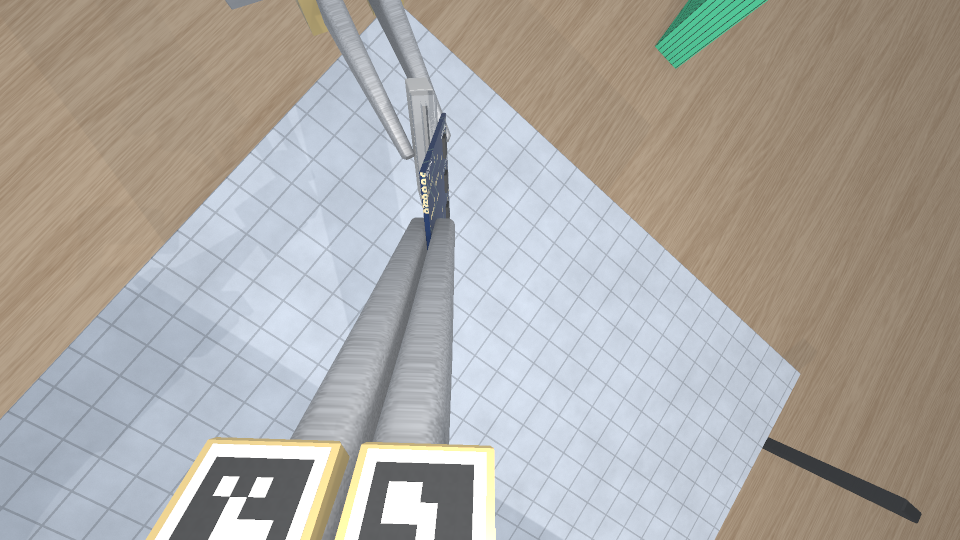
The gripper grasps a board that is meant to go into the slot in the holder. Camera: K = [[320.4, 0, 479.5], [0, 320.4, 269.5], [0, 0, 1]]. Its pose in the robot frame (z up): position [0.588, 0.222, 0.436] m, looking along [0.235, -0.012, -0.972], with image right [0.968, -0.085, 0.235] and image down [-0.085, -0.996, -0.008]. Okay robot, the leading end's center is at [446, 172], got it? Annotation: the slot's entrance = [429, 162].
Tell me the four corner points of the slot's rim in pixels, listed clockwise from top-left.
[422, 106], [427, 106], [435, 206], [431, 206]

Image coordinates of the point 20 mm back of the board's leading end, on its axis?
[441, 194]

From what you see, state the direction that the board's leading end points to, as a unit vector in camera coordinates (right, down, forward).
[0.02, -0.66, 0.75]

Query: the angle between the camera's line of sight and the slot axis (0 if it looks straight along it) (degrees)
28

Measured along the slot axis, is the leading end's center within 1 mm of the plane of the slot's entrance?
no

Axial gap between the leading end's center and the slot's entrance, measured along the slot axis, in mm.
13 mm

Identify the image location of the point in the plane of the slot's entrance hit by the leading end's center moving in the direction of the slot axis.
[440, 158]

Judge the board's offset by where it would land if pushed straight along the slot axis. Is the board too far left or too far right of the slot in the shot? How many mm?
Right, 6 mm

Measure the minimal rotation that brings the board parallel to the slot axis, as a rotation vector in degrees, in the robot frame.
[3, 12, 12]

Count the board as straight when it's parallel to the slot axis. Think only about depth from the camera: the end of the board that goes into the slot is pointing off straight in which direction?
Away from the camera

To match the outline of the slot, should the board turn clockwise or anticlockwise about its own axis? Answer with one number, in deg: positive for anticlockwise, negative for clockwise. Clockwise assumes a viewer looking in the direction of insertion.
0

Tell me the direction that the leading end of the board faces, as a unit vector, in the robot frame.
[0.25, 0.65, -0.72]

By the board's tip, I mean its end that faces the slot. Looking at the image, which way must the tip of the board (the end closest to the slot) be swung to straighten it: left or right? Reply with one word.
left

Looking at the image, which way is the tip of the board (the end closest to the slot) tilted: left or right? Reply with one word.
right

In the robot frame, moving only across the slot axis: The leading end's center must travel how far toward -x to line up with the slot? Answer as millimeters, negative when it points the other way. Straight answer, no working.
+5

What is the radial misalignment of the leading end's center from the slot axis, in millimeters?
6
